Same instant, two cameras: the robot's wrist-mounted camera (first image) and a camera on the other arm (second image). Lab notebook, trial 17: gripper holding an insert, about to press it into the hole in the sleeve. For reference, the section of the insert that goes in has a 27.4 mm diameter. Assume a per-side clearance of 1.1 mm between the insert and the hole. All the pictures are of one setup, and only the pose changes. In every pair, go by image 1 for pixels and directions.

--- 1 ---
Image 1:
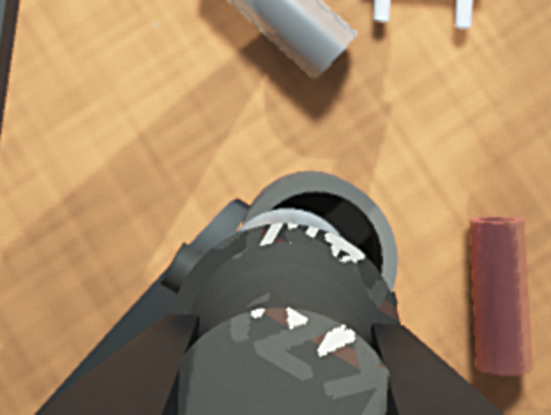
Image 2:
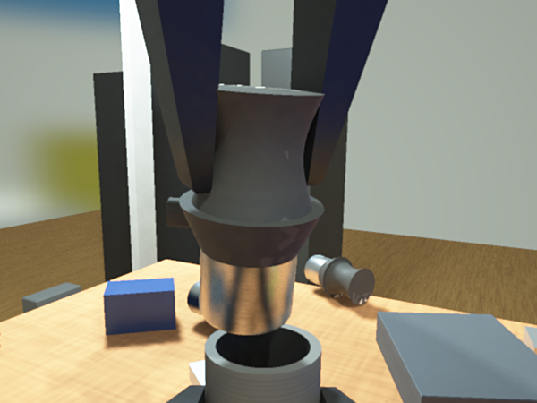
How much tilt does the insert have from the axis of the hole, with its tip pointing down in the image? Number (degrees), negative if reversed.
-10
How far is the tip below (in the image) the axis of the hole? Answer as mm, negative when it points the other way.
1
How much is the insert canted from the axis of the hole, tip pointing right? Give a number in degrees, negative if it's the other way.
2
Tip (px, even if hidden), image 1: [287, 273]
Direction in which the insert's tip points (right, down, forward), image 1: [0.02, -0.01, 1.00]

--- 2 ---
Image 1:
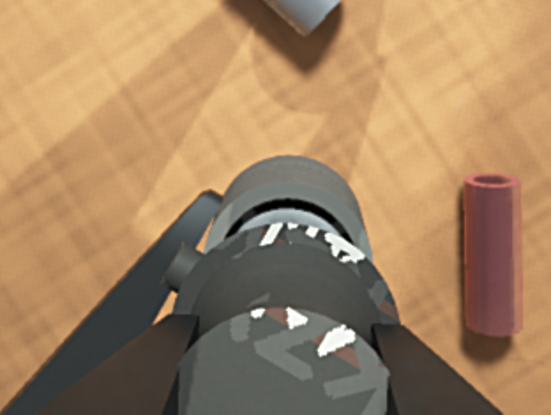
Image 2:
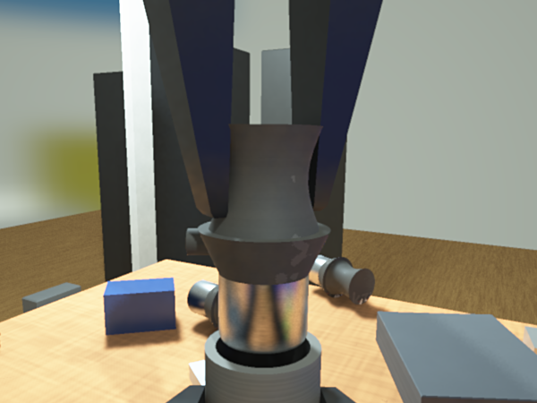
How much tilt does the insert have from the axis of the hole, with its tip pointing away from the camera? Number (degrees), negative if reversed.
0
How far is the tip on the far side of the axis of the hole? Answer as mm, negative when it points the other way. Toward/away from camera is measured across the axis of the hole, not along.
0
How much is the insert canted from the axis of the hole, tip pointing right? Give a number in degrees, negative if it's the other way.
0
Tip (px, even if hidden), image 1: [287, 273]
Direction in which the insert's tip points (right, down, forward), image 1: [0.02, -0.01, 1.00]

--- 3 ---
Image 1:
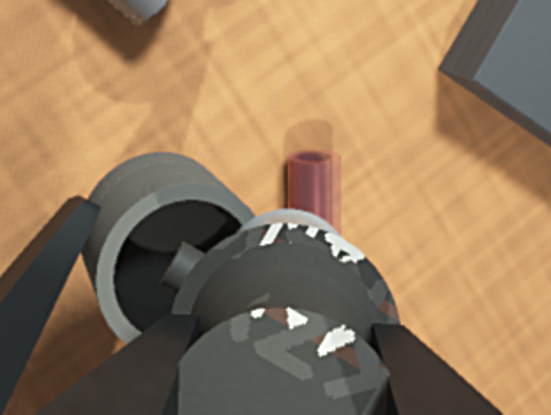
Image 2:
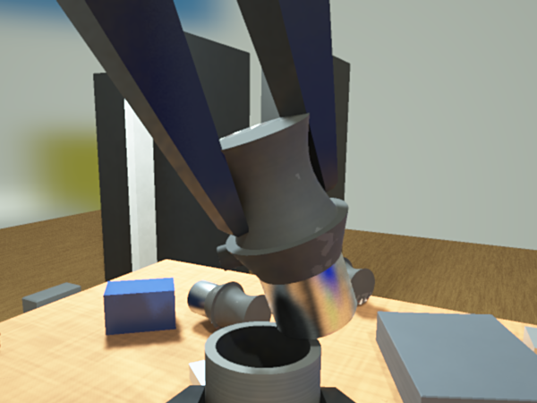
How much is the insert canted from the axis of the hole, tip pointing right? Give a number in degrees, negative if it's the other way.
21
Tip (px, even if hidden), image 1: [287, 273]
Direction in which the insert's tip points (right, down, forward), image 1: [0.02, -0.01, 1.00]

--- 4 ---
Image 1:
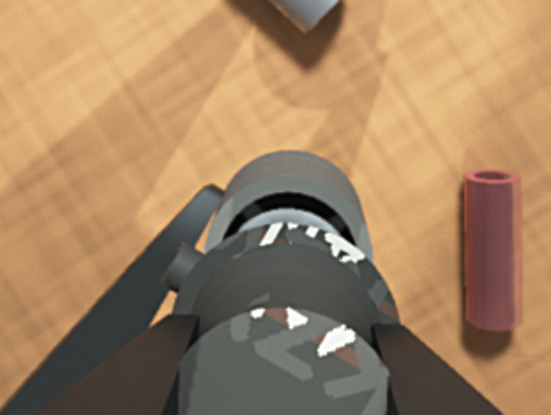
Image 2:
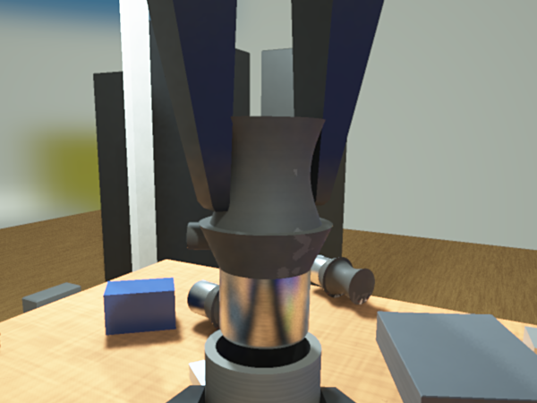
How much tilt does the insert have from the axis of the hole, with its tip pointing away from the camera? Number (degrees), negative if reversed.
0
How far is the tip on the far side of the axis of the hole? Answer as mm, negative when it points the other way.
1
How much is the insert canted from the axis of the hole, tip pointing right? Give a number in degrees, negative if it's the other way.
0
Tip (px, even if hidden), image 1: [287, 273]
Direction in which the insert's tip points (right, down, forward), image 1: [0.02, -0.01, 1.00]
